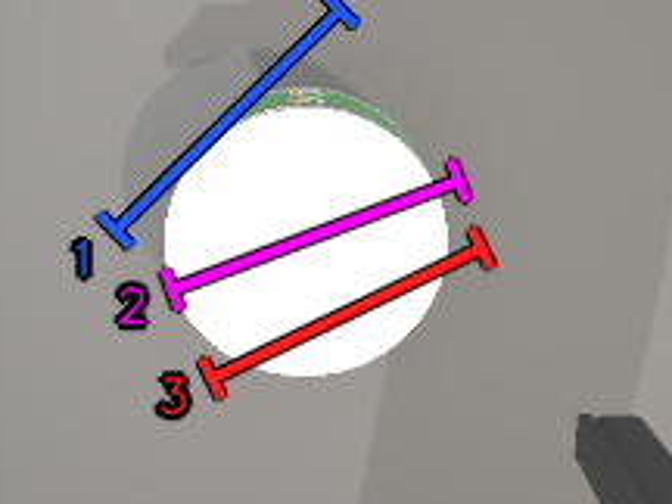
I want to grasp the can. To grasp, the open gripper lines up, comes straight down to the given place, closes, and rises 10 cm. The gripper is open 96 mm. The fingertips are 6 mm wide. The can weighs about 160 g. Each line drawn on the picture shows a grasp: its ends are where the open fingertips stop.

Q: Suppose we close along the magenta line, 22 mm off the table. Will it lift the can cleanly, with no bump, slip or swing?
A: Yes.
